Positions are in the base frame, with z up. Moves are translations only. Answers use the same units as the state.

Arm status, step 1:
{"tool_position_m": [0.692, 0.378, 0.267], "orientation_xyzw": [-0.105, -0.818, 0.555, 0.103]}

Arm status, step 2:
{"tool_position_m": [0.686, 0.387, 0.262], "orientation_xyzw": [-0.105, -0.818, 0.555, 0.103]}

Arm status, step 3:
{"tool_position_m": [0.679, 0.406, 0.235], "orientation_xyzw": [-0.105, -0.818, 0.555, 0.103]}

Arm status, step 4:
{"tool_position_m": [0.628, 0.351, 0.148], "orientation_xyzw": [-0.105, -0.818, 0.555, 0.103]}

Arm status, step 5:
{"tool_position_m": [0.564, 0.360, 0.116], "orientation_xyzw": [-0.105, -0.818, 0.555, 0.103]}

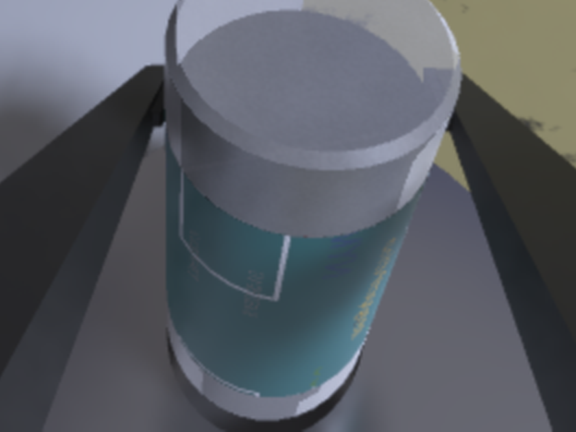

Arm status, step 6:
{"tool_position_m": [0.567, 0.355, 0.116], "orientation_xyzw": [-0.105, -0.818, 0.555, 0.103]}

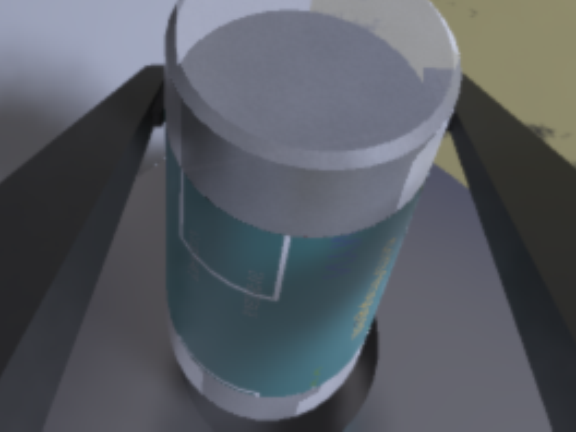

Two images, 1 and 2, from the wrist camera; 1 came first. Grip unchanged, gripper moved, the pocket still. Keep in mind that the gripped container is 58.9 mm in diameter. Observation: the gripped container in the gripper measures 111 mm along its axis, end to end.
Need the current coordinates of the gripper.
[0.567, 0.355, 0.116]

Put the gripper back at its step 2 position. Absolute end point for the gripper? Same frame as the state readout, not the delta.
[0.686, 0.387, 0.262]
